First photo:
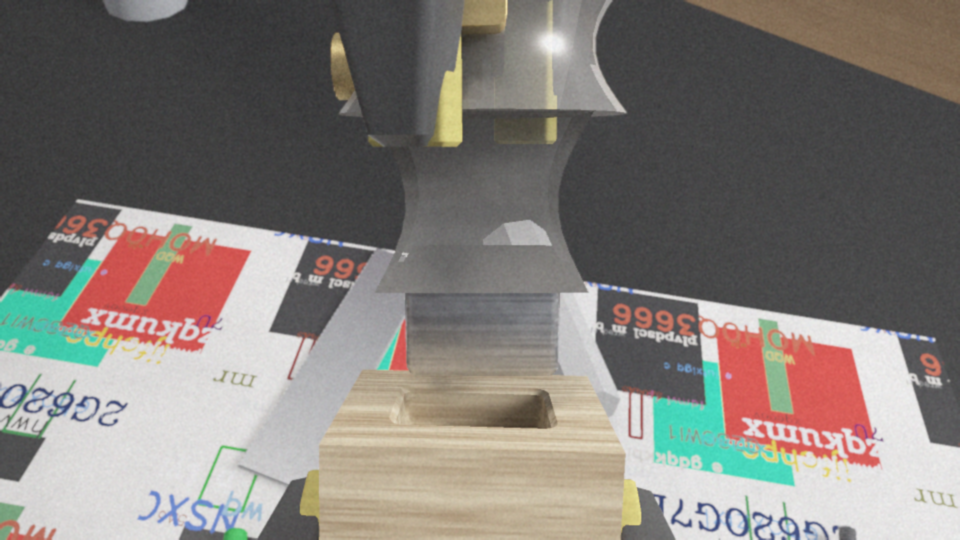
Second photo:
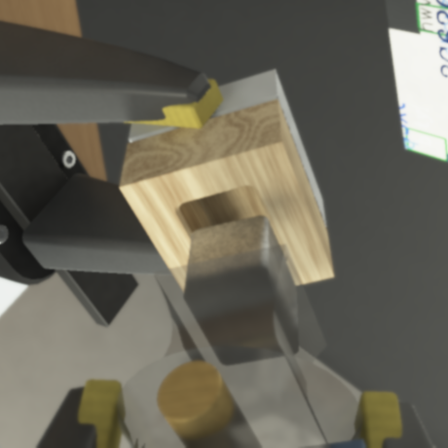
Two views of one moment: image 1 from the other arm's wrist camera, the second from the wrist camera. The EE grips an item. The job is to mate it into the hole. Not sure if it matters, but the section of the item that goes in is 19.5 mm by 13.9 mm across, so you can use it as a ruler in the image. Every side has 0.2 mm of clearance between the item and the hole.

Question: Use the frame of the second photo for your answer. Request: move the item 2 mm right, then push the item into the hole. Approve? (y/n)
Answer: No. That move goes the wrong way. Tilt the item's rear end 2 degrees right, pivoting on its tip. Move the item 2 mm left. Then push it straight in.

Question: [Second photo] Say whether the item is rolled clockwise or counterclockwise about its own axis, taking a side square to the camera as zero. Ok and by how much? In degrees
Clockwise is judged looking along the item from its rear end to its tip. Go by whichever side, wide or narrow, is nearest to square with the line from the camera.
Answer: Counterclockwise, 20 degrees

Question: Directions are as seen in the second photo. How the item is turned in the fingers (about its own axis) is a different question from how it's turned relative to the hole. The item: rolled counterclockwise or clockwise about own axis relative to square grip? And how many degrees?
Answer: Counterclockwise, 20 degrees
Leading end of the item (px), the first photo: (482, 359)
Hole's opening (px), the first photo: (473, 404)
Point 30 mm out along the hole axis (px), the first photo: (480, 180)
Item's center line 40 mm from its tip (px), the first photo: (482, 53)
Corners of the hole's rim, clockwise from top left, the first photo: (405, 386), (543, 390), (553, 426), (393, 422)
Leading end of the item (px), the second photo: (245, 259)
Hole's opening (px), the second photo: (233, 234)
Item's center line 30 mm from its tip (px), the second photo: (239, 409)
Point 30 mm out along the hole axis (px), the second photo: (233, 376)
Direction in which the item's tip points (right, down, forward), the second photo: [0.04, -0.63, 0.77]
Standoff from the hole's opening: 6 mm
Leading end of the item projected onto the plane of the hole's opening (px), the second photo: (245, 236)
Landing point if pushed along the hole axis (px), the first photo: (481, 400)

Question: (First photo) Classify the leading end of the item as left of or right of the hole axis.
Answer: Right
